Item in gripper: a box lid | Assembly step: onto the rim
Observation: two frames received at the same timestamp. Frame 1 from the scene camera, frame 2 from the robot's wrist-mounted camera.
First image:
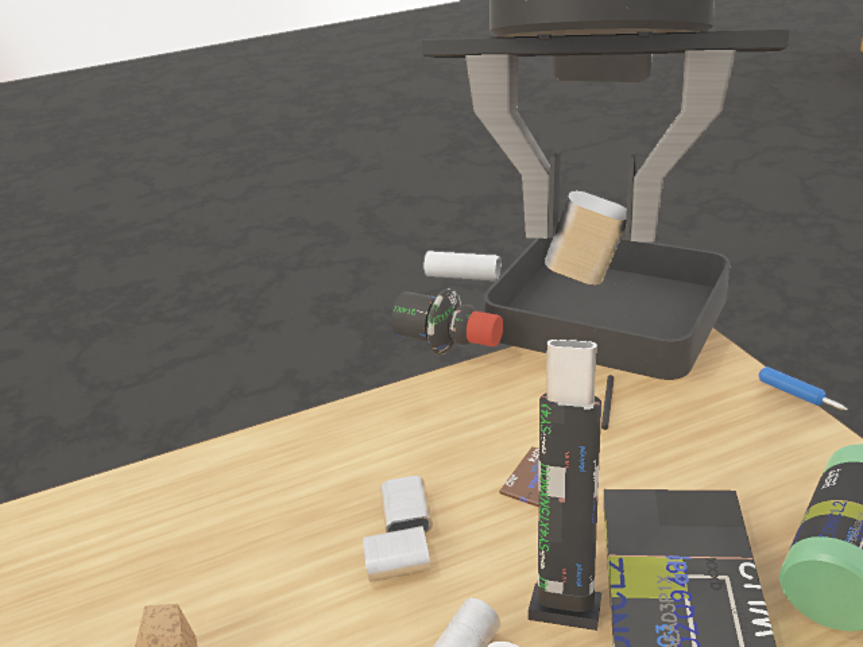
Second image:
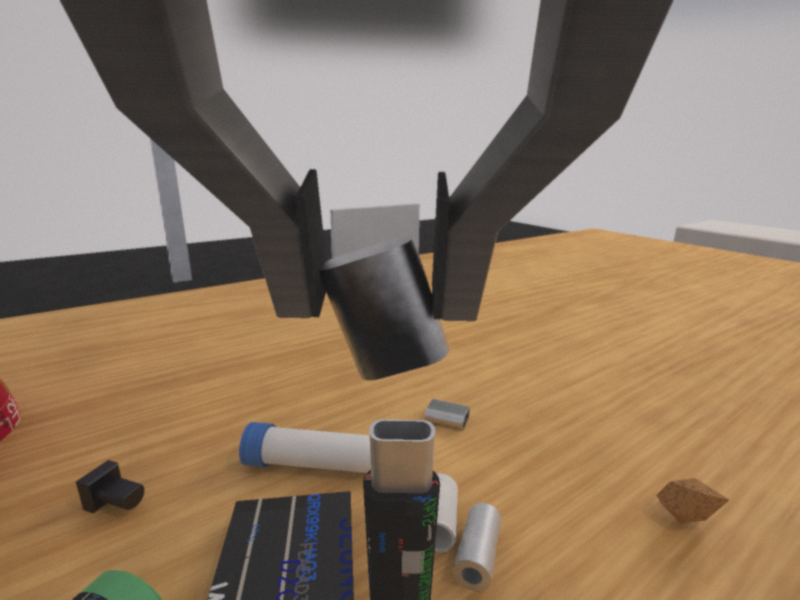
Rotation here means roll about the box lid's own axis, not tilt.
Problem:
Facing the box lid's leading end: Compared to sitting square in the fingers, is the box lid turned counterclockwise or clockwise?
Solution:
Counterclockwise
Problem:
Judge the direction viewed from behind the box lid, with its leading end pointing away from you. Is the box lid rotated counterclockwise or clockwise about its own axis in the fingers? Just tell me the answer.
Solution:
Clockwise
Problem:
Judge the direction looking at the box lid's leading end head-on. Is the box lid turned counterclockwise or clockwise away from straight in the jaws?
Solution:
Counterclockwise
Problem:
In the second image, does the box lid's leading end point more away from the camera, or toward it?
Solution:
Away
